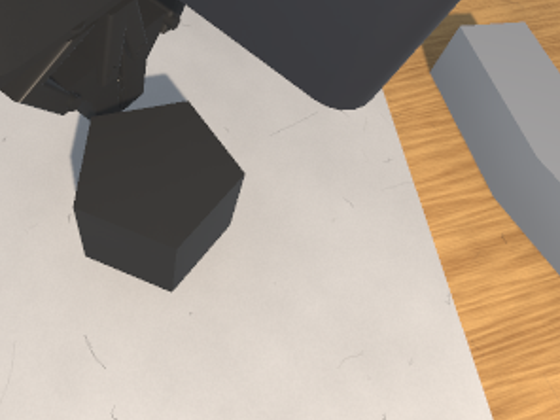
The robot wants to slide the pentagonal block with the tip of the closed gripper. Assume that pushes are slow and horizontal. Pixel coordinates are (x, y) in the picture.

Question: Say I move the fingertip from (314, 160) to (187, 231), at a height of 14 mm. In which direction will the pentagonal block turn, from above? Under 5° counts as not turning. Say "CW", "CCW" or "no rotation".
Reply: CW
